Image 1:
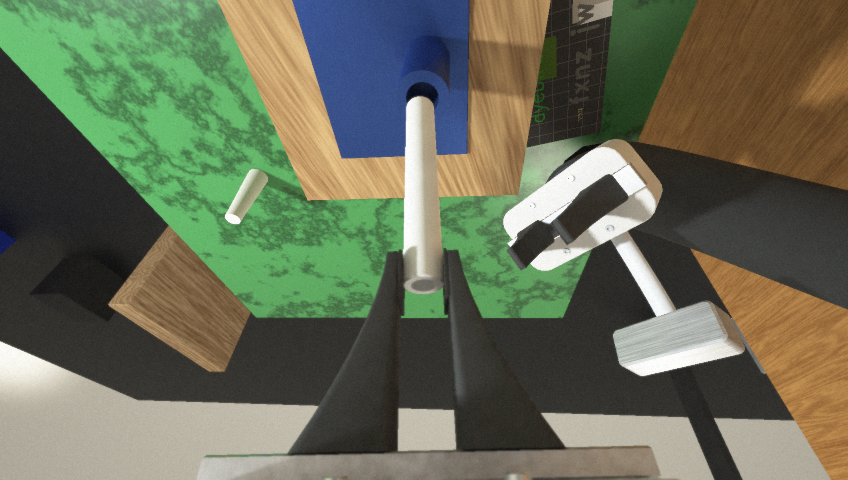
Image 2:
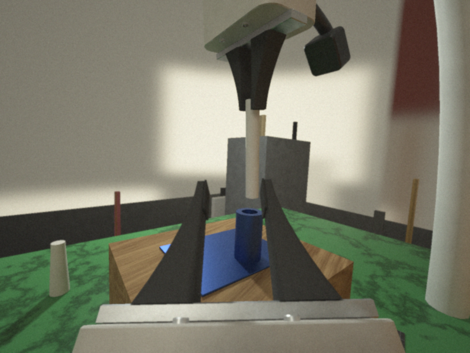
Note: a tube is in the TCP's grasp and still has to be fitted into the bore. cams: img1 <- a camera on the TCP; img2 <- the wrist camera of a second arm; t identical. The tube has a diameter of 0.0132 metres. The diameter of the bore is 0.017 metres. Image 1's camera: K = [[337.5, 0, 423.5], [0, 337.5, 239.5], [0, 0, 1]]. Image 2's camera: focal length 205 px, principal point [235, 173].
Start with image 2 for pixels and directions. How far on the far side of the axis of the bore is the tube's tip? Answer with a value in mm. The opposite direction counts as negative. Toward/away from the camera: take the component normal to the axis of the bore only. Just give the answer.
1.6

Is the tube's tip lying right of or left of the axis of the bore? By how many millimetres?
1.7 mm right

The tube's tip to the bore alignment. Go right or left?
Left

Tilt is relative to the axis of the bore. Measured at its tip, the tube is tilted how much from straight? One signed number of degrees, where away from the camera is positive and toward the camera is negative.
+7.4°
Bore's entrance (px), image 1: [422, 98]
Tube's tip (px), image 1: [420, 109]
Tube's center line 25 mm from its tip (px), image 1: [420, 143]
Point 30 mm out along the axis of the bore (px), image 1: [418, 129]
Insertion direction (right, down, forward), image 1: [0.05, -0.75, 0.66]
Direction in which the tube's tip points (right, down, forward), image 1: [-0.02, -0.82, 0.57]
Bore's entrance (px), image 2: [249, 211]
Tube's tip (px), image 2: [252, 196]
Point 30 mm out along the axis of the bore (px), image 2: [251, 182]
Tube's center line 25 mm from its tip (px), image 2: [252, 172]
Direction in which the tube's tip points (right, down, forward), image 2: [0.01, 0.98, 0.21]
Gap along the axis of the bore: 15.6 mm
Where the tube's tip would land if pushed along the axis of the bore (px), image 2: [251, 211]
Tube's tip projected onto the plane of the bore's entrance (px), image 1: [422, 94]

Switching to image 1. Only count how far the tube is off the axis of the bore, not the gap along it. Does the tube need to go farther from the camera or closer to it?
Farther from the camera, by 2.3 mm.

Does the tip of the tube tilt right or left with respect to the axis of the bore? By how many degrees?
4.9° left

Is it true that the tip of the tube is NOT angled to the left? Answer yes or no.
no
